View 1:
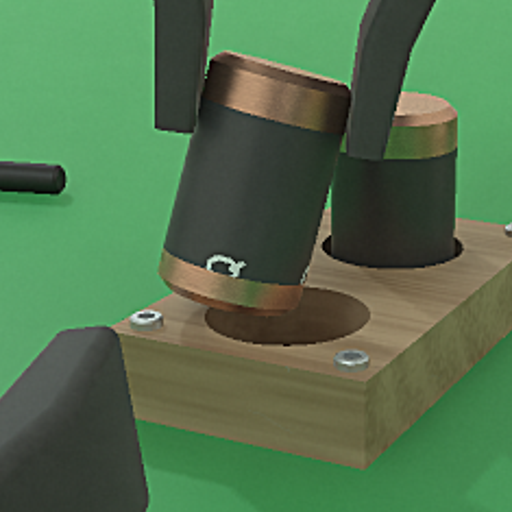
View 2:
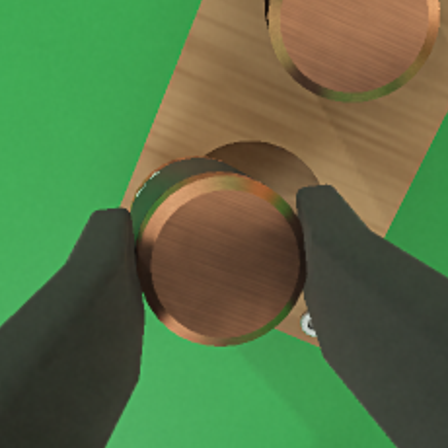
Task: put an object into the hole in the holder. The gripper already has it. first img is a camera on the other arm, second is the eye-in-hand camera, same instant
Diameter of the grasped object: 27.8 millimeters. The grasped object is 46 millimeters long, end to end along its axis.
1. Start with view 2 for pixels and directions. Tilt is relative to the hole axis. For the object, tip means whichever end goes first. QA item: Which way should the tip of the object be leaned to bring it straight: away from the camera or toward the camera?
The tip should be leaned 13.7° toward the camera.
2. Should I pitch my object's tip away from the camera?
No.
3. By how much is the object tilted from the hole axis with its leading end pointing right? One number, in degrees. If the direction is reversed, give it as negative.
-10.4
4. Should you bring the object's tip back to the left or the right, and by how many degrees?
The right, 10.4°
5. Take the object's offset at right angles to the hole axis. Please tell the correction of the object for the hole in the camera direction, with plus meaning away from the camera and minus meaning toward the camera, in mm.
-4.0 mm
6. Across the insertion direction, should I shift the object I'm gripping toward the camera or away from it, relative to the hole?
I should shift it toward the camera.
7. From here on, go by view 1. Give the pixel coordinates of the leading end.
(226, 296)
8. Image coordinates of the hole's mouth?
(288, 314)
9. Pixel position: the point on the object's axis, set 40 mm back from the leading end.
(277, 97)
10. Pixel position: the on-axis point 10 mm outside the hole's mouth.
(287, 266)
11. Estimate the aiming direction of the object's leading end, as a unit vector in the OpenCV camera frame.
[-0.27, 0.95, 0.13]
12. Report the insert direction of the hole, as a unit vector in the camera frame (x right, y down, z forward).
[-0.04, 0.95, 0.31]
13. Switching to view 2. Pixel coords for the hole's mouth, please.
(251, 213)
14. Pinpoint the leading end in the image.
(194, 221)
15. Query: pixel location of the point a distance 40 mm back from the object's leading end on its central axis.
(221, 257)
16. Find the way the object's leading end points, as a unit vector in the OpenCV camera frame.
[-0.16, -0.09, 0.98]
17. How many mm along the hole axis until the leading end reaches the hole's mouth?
3.6 mm
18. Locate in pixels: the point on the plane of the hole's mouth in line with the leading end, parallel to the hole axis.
(196, 215)
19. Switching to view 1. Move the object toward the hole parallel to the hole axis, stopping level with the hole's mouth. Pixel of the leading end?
(226, 314)
